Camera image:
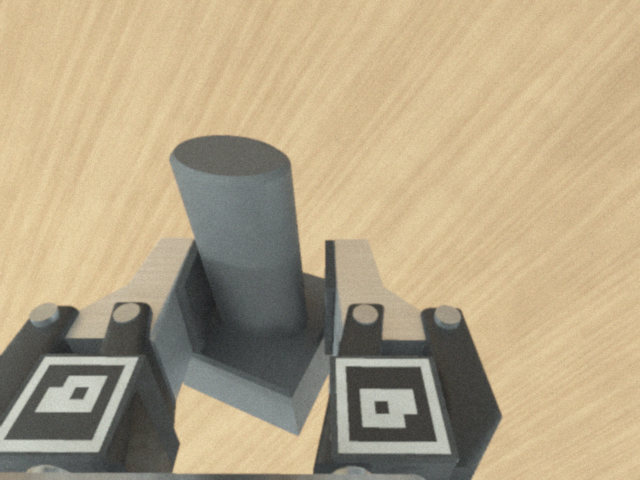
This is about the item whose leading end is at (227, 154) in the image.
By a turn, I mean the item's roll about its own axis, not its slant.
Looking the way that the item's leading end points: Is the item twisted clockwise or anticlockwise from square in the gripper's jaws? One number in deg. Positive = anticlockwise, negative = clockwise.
24
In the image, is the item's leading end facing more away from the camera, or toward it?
Toward
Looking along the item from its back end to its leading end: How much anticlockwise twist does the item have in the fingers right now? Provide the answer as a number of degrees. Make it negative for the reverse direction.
24
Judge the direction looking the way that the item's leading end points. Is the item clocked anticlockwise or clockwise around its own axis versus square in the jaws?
Anticlockwise
